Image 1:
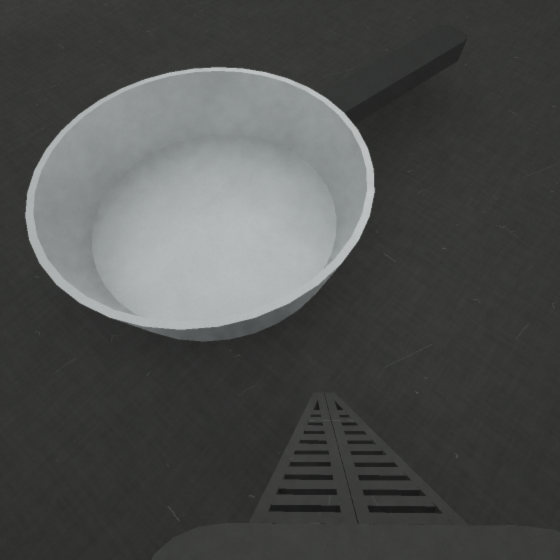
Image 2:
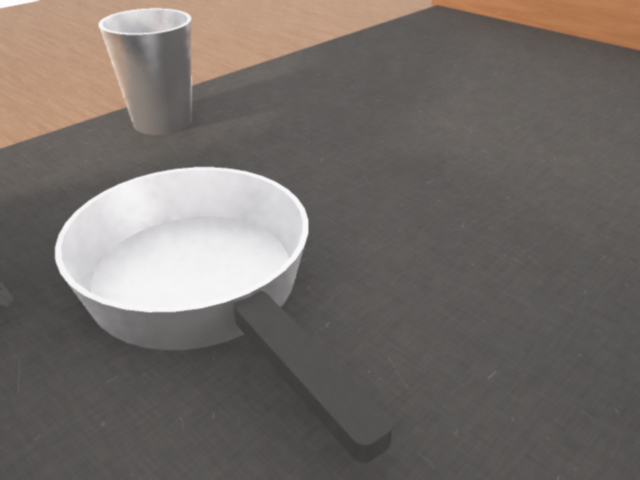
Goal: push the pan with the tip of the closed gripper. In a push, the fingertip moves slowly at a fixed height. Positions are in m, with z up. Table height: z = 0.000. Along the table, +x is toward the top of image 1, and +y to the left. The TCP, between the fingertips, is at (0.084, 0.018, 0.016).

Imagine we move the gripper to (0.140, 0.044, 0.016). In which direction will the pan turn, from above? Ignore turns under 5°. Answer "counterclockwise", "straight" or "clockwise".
straight
